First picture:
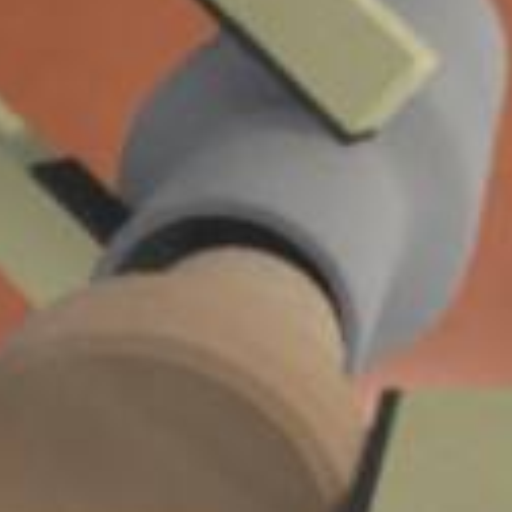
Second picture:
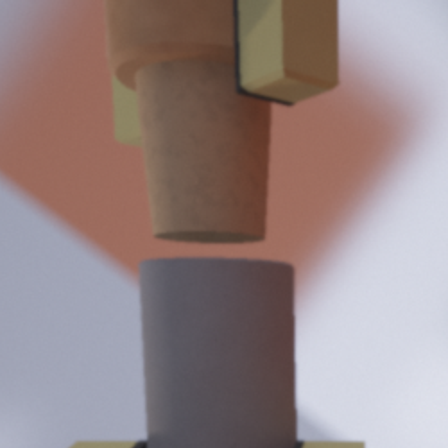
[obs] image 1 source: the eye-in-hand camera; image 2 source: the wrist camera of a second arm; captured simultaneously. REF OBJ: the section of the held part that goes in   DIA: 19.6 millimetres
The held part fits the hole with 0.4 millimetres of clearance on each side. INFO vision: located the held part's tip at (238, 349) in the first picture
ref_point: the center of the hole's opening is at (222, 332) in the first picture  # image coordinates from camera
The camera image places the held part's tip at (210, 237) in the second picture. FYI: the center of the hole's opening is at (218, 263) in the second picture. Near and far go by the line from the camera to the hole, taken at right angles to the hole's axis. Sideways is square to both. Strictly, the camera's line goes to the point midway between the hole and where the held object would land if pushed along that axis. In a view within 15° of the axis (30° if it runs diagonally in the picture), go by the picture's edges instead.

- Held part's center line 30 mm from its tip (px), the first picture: (150, 507)
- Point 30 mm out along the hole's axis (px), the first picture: (133, 481)
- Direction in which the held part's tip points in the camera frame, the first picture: [0.01, -0.35, 0.94]
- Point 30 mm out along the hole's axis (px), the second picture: (211, 57)
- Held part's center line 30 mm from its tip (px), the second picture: (203, 32)
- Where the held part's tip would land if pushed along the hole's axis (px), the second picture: (211, 264)
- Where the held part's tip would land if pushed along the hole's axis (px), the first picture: (247, 332)

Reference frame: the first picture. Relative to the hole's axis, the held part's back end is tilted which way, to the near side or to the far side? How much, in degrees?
0.0 deg

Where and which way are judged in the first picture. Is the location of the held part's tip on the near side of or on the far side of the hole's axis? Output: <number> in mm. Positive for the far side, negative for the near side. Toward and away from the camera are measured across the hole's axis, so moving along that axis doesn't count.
-1.1

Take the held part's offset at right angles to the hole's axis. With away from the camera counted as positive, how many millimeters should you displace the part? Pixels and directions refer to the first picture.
1.1 mm

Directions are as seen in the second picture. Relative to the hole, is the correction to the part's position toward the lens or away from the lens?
Toward the lens
